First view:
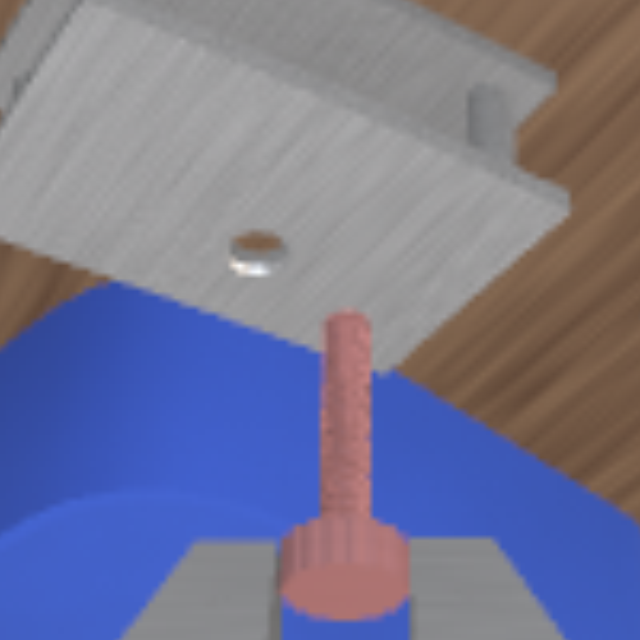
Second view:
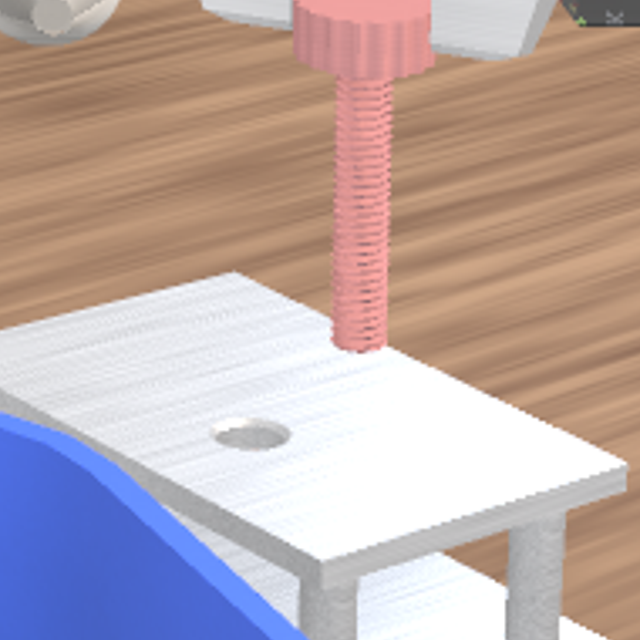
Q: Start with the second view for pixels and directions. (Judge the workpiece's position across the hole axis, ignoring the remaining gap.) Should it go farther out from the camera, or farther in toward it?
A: Farther out from the camera, 2 mm.

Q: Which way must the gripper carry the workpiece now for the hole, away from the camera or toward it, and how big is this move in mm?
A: Away from the camera, 2 mm.

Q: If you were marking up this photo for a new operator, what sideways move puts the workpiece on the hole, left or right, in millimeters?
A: Left, 9 mm
